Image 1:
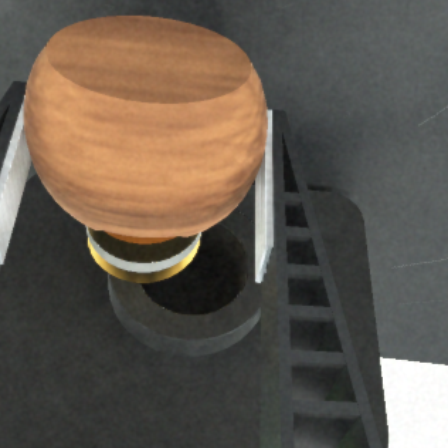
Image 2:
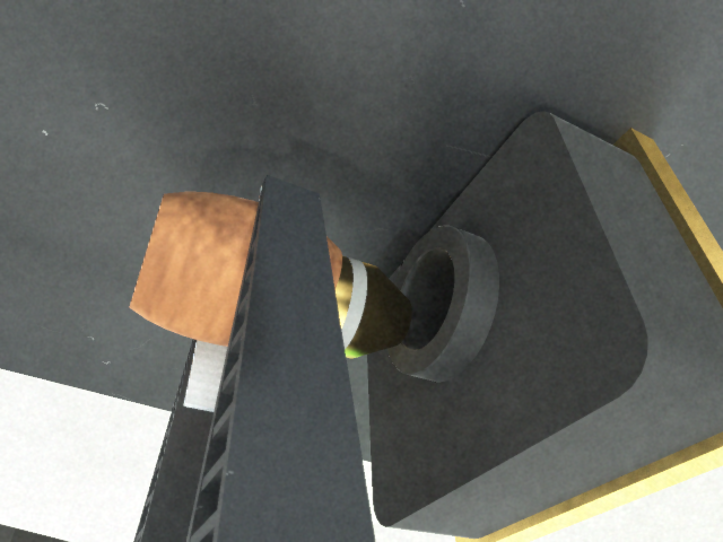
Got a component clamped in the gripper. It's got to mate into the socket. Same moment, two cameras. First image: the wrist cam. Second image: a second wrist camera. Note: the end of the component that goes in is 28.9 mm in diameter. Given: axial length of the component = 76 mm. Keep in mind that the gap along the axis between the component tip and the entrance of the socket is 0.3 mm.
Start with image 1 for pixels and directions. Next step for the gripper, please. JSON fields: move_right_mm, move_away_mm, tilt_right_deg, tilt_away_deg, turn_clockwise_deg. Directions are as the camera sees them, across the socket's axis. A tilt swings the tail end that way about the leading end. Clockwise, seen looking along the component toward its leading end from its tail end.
{"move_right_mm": 13.4, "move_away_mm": 0.0, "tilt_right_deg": 1, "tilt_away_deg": 1, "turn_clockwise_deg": 0}
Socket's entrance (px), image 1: (193, 262)
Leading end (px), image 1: (144, 258)
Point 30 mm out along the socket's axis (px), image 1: (203, 200)
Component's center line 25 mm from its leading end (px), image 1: (145, 207)
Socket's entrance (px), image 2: (422, 298)
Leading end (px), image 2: (398, 321)
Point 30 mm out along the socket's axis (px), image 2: (330, 268)
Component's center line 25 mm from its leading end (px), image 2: (325, 301)
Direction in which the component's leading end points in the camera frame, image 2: [0.89, 0.27, 0.37]
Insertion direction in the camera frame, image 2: [0.89, 0.29, 0.36]
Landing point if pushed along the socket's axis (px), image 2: (399, 321)
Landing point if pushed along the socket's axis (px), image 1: (144, 258)
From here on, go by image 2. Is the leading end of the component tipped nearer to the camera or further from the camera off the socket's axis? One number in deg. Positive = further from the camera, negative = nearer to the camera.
0
